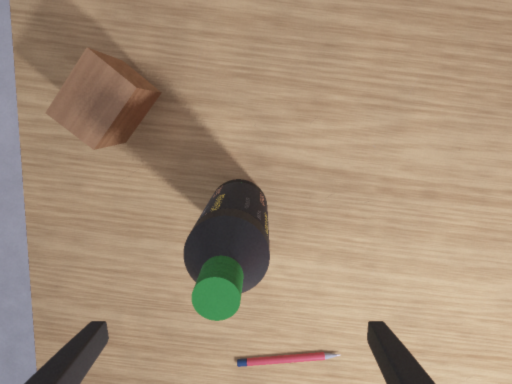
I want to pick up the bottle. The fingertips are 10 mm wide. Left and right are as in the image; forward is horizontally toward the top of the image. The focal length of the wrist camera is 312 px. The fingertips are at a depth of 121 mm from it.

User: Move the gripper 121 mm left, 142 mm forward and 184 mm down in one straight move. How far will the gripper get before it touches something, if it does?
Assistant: All the way

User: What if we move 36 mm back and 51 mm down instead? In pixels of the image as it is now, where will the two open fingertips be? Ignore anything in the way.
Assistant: (157, 325) and (332, 325)
